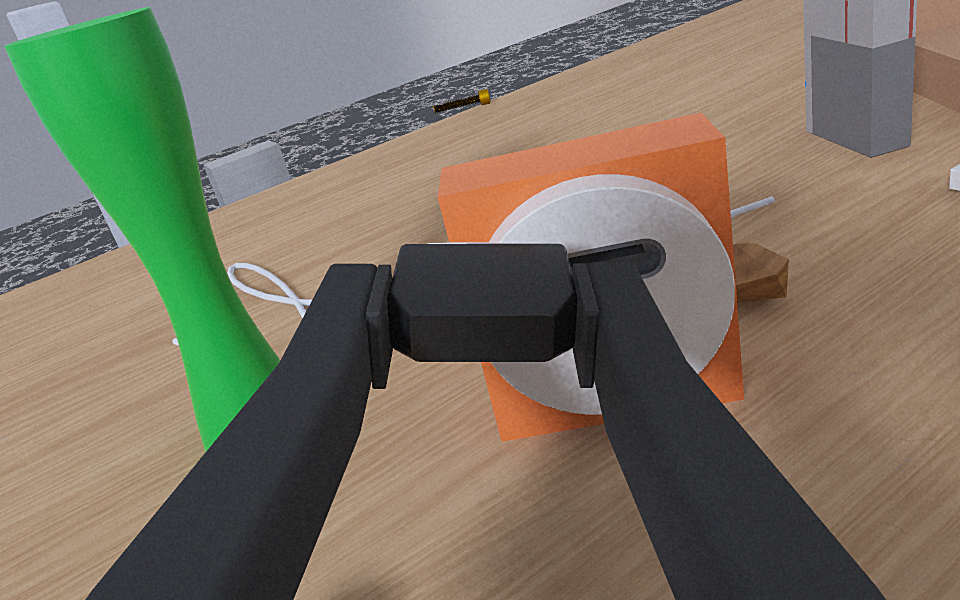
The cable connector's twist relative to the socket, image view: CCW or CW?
CW
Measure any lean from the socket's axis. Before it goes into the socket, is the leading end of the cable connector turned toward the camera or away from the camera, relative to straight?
away
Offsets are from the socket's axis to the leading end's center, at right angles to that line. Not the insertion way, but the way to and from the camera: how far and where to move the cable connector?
7.9 mm farther from the camera
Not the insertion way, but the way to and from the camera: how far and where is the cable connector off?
7.9 mm too close to the camera
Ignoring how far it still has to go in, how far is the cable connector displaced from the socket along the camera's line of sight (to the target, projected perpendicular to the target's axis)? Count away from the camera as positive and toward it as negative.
-7.9 mm
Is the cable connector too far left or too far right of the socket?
left
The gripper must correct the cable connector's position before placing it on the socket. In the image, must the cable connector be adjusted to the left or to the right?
To the right
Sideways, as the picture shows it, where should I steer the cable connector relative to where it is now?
Further right
